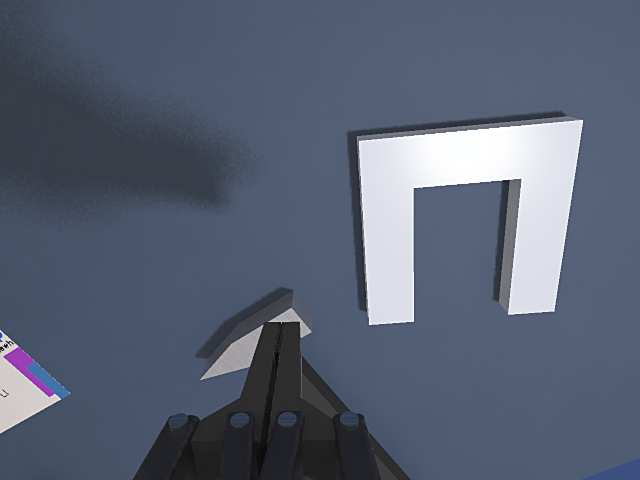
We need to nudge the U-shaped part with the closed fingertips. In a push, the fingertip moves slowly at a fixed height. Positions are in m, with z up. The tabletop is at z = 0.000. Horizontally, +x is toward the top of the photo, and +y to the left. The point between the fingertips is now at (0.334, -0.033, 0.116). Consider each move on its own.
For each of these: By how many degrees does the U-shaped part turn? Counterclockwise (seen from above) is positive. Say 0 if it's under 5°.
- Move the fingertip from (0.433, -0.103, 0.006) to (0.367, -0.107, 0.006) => 8
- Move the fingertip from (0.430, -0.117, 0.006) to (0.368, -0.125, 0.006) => 0
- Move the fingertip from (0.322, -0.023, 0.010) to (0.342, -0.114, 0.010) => 0
